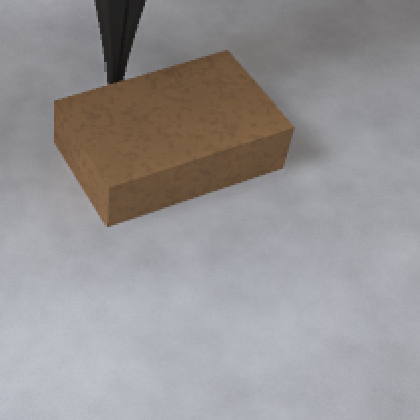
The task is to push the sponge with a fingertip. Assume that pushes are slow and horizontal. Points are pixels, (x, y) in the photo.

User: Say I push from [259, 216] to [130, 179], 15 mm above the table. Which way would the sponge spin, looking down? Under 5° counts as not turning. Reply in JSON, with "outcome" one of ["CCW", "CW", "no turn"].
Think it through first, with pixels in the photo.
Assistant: In the photo, it goes mostly left.
The center of mass is at [169, 135].
The push's line passes below the center of mass.
Pushing left, below the center of mass, turns it clockwise.
Answer: {"outcome": "CW"}
